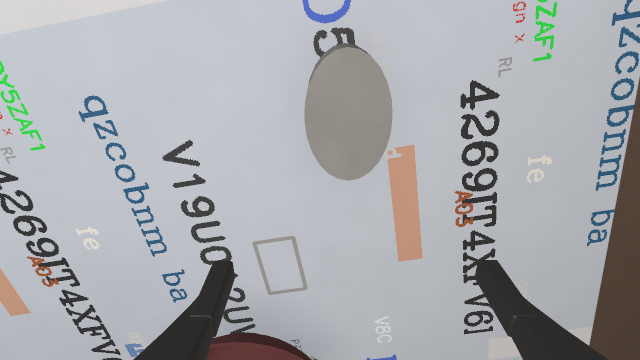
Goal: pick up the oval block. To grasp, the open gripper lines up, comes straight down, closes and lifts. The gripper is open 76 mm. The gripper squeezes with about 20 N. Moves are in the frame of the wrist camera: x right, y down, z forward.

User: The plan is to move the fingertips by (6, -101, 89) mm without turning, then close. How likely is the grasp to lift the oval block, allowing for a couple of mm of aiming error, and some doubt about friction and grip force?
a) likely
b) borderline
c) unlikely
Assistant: c

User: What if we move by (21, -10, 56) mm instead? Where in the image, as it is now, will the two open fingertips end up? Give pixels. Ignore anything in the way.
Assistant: (306, 218) and (467, 218)

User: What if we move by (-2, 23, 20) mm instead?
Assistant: (242, 316) and (447, 316)
